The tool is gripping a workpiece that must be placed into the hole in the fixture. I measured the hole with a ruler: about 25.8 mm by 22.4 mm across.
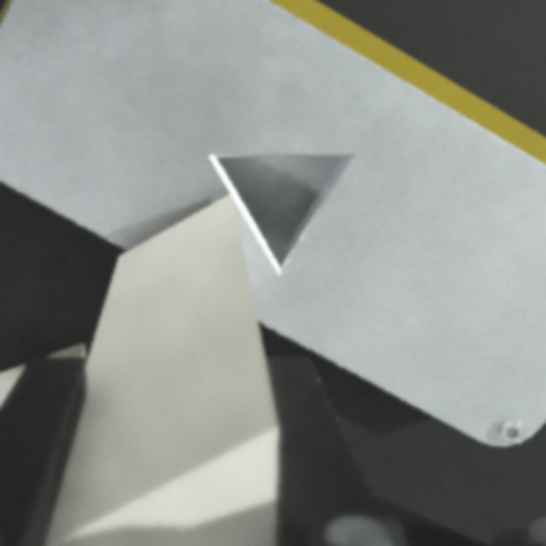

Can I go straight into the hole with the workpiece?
Not yet. Turn the workpiece 30° clockwise, as seen from its tail end. Shift the workpiece 1.85 cm to the right and 0.81 cm toward the viewer. Then push it straight in.
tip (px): [194, 256]
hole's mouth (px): [281, 195]
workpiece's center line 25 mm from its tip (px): [194, 300]
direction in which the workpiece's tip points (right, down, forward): [0.00, -0.23, 0.97]
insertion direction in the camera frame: [0.00, -0.23, 0.97]
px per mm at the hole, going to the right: 5.2
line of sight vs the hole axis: 14°
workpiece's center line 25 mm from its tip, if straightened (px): [194, 300]
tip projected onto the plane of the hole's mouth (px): [194, 253]
